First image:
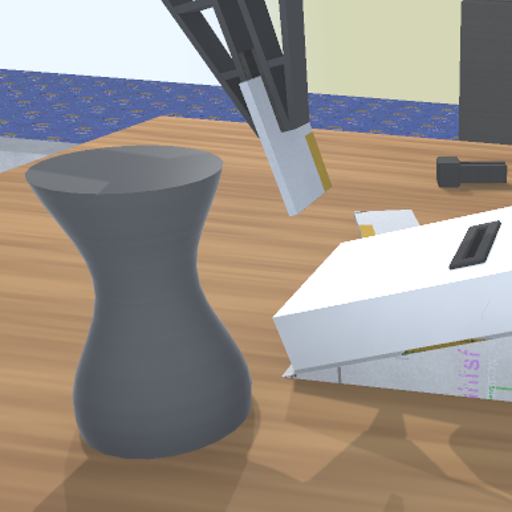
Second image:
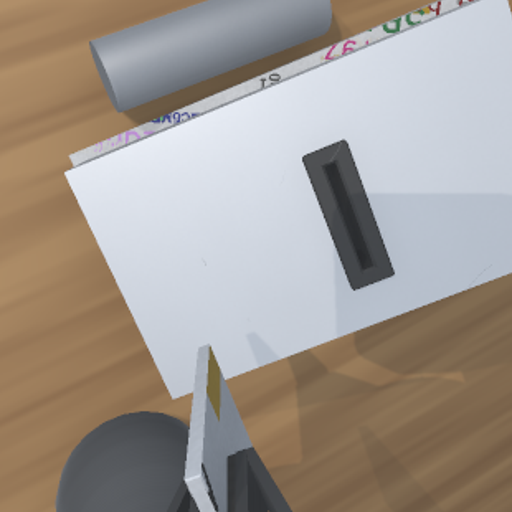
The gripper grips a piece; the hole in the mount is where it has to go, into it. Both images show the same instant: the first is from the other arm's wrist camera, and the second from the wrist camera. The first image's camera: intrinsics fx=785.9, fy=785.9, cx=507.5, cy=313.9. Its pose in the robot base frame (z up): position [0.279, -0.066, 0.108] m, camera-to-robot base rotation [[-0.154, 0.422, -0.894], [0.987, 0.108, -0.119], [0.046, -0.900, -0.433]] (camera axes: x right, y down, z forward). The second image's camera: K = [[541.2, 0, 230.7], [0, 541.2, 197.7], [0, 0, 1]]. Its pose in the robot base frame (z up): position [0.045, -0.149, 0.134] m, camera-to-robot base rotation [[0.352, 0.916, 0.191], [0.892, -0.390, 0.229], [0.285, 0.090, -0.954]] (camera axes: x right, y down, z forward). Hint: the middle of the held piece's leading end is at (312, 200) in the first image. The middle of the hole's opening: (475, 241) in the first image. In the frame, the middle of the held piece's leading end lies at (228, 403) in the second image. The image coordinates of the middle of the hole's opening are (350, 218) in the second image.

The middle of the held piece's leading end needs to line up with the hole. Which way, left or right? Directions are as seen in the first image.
Right
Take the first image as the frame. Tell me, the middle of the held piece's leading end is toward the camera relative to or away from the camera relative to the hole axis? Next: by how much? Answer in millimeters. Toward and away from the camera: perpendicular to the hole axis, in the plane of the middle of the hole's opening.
Toward, 3 mm
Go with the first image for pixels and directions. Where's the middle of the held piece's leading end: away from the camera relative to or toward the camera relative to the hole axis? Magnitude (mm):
Toward, 3 mm
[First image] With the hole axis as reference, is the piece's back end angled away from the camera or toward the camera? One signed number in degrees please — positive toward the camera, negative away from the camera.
0
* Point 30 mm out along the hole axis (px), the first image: (444, 134)
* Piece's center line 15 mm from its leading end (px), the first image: (290, 143)
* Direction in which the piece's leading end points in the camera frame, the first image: [0.25, 0.89, 0.38]
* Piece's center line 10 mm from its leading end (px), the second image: (228, 440)
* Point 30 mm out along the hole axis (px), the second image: (393, 265)
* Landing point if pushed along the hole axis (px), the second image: (228, 339)
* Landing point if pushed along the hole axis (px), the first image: (343, 287)
